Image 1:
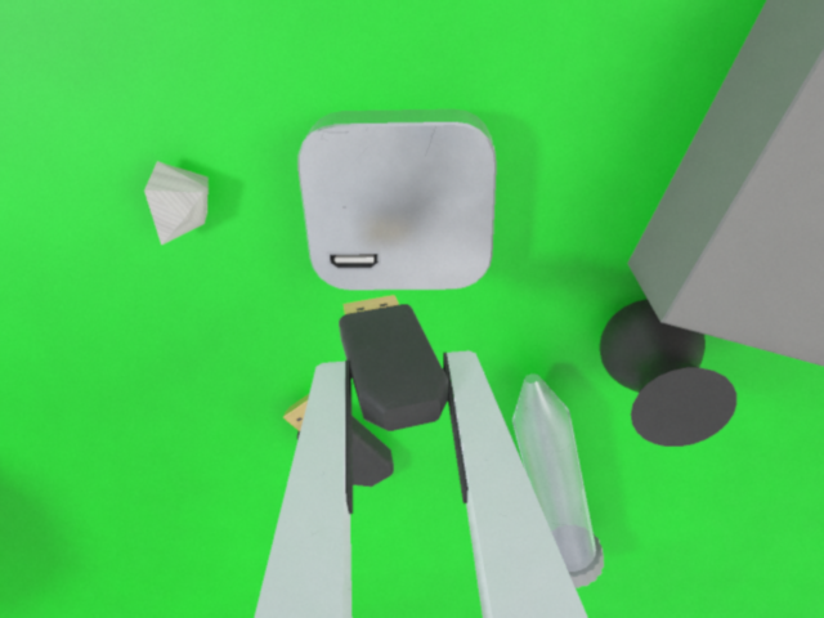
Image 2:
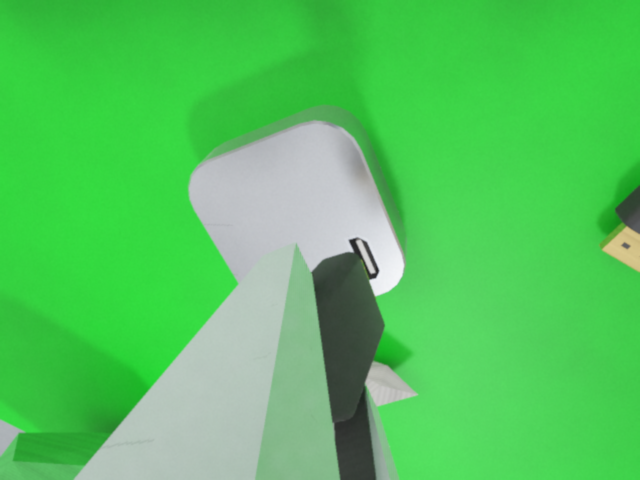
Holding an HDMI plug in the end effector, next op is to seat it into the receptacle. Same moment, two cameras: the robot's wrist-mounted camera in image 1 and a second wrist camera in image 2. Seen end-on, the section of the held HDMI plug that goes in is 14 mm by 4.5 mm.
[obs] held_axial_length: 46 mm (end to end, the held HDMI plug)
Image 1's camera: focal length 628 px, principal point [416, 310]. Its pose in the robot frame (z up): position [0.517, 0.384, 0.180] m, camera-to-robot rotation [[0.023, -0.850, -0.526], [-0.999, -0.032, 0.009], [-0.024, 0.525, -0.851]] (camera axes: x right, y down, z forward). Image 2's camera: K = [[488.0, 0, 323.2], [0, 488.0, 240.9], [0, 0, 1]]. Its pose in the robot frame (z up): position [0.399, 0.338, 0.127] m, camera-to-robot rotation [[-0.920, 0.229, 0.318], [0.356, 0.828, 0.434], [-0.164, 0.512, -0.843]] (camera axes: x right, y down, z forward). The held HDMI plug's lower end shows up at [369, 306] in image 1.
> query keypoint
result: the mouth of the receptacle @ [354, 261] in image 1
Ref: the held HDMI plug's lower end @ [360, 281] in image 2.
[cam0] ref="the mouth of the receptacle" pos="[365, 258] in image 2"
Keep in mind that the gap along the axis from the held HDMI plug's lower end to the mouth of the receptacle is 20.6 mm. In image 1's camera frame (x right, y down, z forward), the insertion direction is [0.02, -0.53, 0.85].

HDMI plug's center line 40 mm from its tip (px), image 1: [405, 397]
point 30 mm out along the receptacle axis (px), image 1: [341, 315]
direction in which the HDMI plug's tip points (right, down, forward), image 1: [-0.26, -0.50, 0.83]
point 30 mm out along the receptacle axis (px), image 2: [353, 331]
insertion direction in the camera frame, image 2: [0.16, -0.51, 0.84]
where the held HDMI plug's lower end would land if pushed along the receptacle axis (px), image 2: [368, 236]
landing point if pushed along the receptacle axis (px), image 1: [375, 270]

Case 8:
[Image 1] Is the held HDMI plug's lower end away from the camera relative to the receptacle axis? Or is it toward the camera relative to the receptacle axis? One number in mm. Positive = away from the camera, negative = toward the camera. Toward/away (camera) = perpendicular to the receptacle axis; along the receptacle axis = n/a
1.5

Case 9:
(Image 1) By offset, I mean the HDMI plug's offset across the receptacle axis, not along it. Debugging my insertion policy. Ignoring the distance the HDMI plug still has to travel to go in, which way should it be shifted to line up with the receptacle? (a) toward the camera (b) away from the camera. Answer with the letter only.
a

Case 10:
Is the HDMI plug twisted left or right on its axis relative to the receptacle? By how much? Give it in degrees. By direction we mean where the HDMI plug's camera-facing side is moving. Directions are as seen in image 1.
left, 1°

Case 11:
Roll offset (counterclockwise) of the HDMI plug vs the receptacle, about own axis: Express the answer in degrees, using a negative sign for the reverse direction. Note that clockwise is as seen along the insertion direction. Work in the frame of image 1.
1

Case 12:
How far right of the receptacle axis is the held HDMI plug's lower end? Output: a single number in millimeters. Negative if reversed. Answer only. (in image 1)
6.8

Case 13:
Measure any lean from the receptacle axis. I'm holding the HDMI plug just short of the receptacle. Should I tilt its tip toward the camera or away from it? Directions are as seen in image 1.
Toward the camera.

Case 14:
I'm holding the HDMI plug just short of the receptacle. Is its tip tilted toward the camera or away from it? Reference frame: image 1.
Away from the camera.

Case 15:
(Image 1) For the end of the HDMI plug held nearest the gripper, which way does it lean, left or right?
right

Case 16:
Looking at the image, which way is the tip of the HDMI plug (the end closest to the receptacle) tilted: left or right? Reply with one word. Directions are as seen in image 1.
left

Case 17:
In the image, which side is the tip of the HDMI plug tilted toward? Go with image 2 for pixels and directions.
Right
